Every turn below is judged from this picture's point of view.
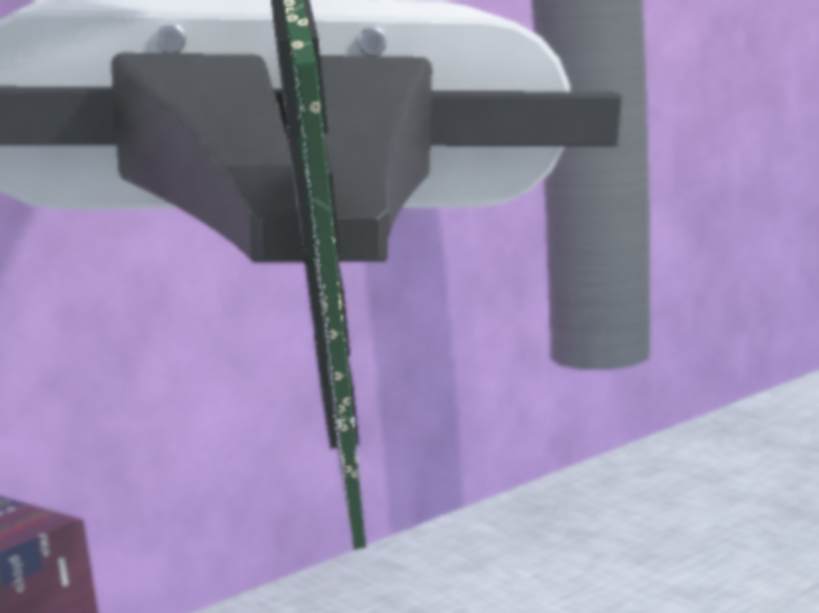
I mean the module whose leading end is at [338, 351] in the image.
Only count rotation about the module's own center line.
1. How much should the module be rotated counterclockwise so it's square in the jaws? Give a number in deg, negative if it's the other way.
-7
